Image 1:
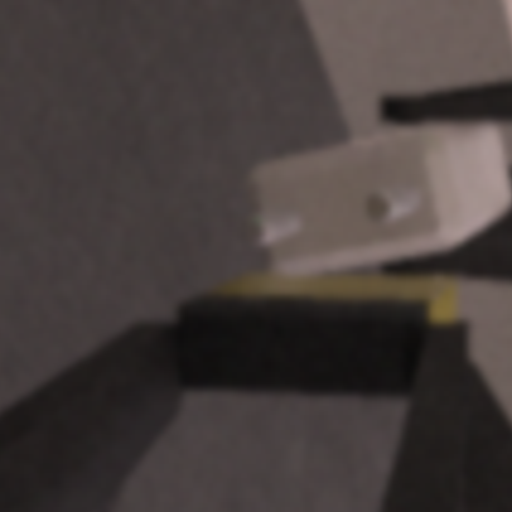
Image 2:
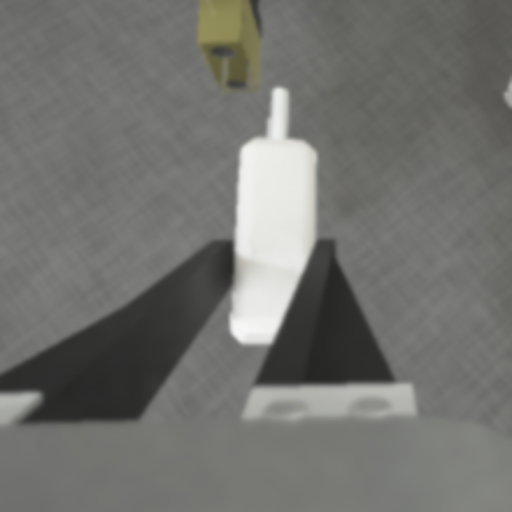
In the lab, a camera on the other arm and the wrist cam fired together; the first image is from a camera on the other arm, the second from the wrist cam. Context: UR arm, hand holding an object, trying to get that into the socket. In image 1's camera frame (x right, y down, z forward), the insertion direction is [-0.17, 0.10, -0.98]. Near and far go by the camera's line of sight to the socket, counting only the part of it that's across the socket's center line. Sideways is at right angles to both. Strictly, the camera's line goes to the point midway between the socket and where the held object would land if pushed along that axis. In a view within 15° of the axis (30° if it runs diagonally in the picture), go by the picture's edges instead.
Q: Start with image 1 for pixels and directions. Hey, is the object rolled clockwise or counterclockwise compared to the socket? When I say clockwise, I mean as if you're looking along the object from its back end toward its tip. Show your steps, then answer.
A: Across its tip, its midline runs from (313, 205) to (319, 234)
Matched to the socket, that would run from (316, 205) to (316, 234)
So it's rolled about 12° clockwise
So: clockwise
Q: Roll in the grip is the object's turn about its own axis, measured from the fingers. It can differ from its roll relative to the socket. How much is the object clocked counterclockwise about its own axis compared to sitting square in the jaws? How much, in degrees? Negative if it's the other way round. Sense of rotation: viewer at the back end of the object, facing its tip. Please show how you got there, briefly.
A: Across its tip, its midline runs from (313, 205) to (319, 234)
Square in the fingers, that would run from (316, 205) to (316, 234)
So it's rolled about 12° clockwise
So: -12
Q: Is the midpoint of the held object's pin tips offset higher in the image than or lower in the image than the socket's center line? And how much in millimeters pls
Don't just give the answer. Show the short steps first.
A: Tip at (316, 220), socket at (350, 314)
Gap along the axis ≈ 7.4 mm
Pushed straight in, it lands at (299, 226)
Its miss has a component of 101.6 px up in the image
Scale that way ≈ 7.36 px/mm
Offset = 101.6 / 7.36 = 13.8 mm
So: higher, 13.8 mm
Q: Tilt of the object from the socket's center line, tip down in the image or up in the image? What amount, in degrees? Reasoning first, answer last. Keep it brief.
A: Tip at (316, 220)
50 mm back along its center line: (405, 185)
If it were straight, that would be at (405, 185)
The difference has a component of 0.0 px up in the image
At about 5.69 px/mm, that's 0.0 / 5.69 = 0.0 mm
Its back end leans asin(0.0 / 50) = 0° that way
So: 0°
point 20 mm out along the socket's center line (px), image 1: (389, 289)
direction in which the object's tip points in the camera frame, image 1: [-0.17, 0.10, -0.98]
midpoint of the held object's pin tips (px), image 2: (277, 105)
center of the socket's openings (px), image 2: (230, 69)
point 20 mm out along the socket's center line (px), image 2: (226, 139)
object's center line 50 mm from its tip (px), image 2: (271, 288)
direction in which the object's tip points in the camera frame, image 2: [-0.02, -0.94, 0.33]
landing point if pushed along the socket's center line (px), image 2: (278, 80)
